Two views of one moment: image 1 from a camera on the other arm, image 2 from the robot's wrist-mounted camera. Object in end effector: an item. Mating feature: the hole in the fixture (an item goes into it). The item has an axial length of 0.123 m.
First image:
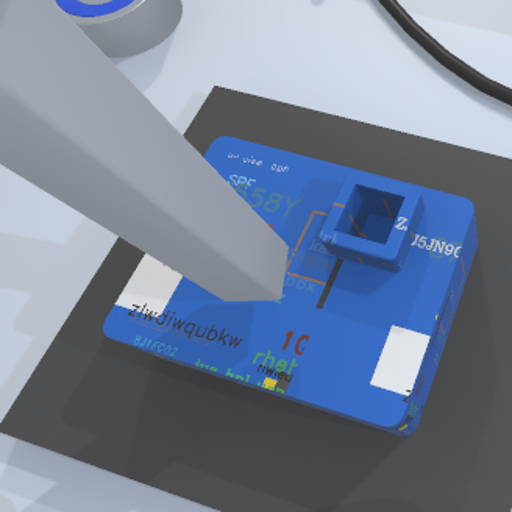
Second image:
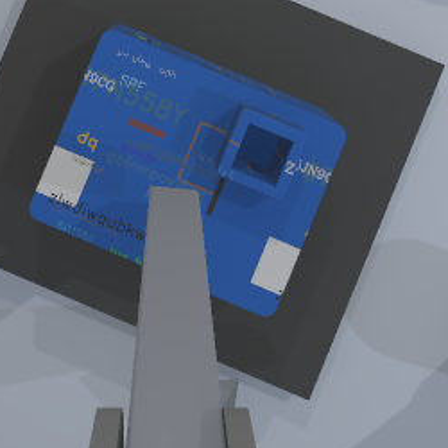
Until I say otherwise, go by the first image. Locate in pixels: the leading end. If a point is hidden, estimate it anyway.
(256, 272)

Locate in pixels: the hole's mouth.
(370, 213)

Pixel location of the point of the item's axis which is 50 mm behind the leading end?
(151, 188)

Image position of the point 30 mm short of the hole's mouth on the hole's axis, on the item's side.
(344, 159)

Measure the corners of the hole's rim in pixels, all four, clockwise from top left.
(355, 183), (405, 196), (385, 244), (333, 230)

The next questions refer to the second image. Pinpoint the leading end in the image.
(172, 212)

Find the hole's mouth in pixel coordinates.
(262, 154)

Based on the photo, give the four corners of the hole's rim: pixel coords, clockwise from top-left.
(249, 122), (294, 141), (275, 187), (230, 168)

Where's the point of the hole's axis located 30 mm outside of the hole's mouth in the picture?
(276, 184)

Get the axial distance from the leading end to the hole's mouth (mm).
5 mm

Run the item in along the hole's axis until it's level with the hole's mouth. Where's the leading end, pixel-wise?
(172, 206)

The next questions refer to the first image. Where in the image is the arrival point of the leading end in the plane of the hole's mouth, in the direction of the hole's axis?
(263, 279)

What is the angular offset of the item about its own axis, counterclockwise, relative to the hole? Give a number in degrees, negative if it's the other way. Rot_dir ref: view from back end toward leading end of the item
17

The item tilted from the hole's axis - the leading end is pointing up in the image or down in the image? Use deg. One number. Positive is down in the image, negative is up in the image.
-2

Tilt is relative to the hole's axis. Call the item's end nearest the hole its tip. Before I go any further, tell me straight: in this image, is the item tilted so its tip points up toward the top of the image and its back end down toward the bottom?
Yes

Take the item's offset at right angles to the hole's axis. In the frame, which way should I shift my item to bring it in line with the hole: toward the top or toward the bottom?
top

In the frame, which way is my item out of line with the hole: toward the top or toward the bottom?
bottom

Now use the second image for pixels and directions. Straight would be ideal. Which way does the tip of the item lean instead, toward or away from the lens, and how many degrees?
Toward the lens, 2°

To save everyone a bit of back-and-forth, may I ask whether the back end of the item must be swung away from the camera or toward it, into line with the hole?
Toward
